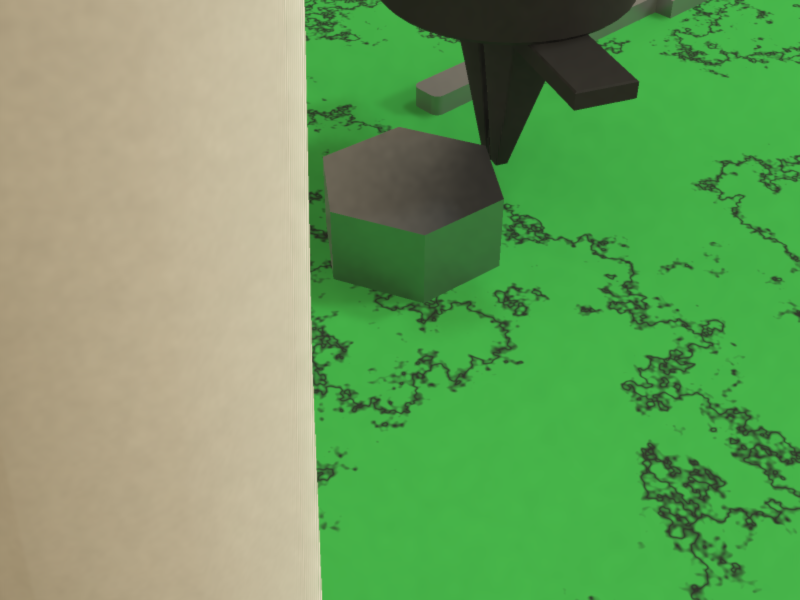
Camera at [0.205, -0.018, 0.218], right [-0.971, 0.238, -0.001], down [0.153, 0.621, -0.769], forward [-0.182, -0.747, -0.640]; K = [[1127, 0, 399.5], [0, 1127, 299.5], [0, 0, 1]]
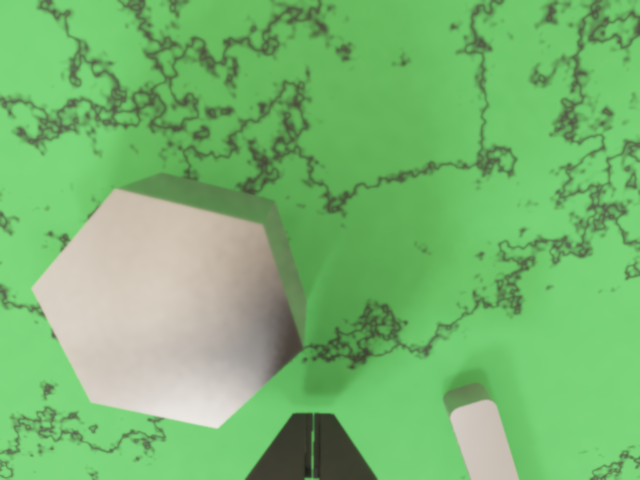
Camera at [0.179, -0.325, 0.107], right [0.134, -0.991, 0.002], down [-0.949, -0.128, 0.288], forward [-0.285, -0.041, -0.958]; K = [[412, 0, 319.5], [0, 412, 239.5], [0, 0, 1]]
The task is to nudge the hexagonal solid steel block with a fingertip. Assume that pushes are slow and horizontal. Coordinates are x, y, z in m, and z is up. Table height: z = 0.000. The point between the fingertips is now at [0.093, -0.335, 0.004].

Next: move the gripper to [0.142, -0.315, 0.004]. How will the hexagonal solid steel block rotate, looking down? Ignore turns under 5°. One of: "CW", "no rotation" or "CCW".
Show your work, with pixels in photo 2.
The push goes from [313, 417] to [261, 258].
In photo 2, it goes mostly up.
The center of mass is at [188, 295]. Projected to the push's height, it's at [198, 282].
The push's line passes right of the center of mass.
Pushing up, right of the center of mass, turns it counterclockwise.
Answer: CCW
